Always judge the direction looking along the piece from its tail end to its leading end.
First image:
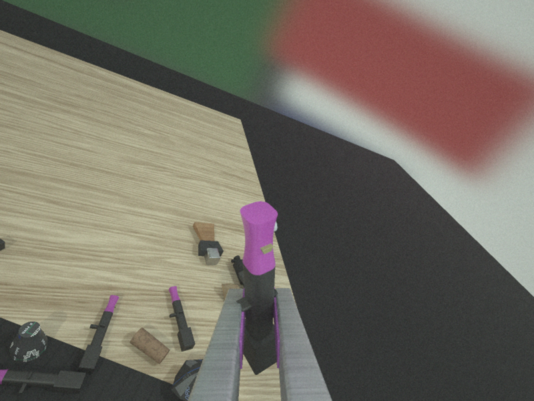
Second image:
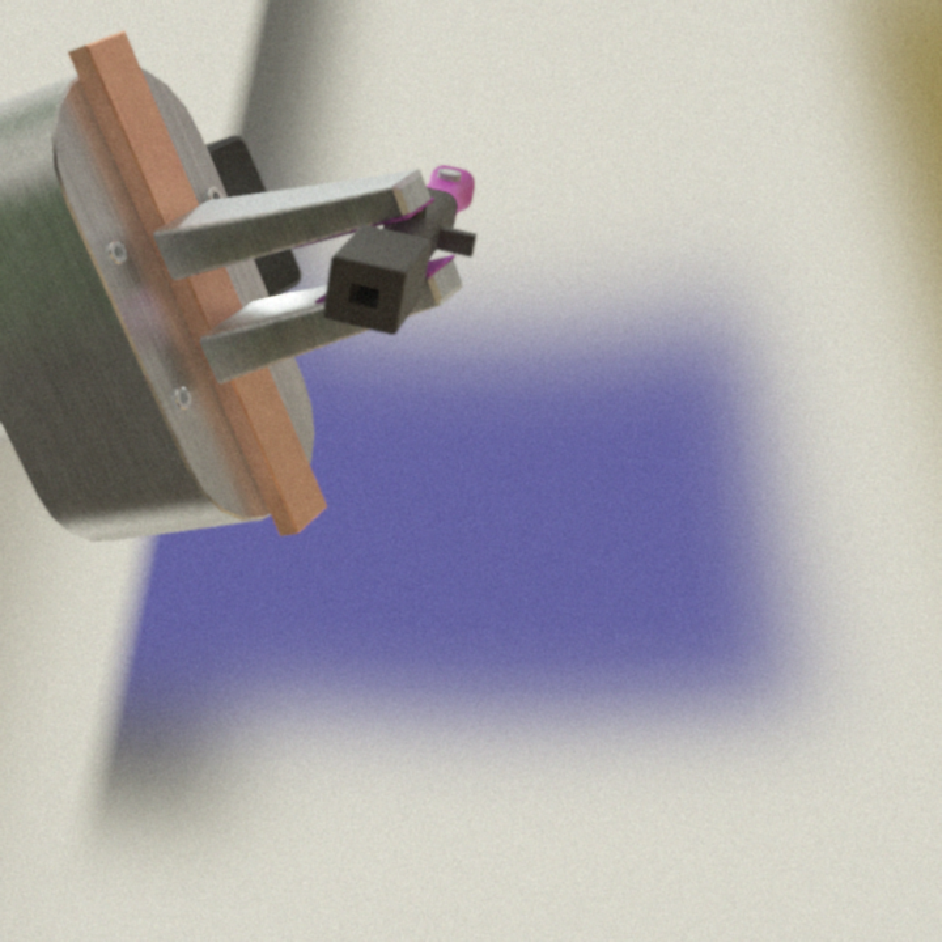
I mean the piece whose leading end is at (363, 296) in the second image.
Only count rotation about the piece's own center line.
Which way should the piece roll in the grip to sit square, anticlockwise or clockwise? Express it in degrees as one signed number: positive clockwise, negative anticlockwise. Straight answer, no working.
31
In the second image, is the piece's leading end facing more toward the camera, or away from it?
toward
